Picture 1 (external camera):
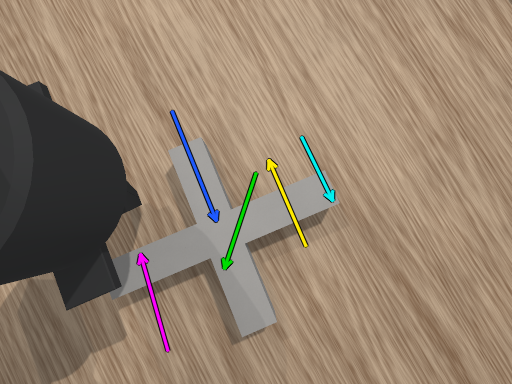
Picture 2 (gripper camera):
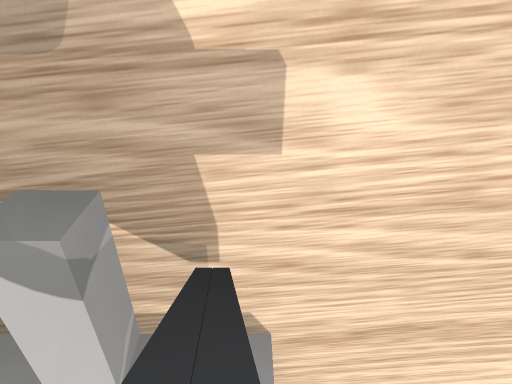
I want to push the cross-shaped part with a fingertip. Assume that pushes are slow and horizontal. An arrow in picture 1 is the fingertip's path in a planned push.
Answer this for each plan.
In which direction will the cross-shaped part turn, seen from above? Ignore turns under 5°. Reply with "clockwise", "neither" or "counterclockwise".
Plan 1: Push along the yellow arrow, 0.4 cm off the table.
counterclockwise
